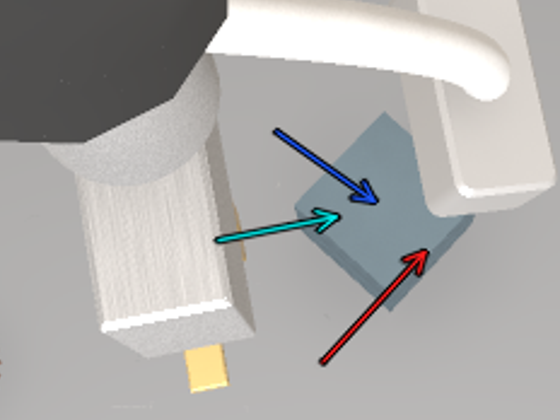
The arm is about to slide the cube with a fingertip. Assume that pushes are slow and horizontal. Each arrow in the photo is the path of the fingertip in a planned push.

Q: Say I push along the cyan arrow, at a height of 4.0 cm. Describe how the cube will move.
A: It slides, and turns clockwise by about 5° (seen from above).
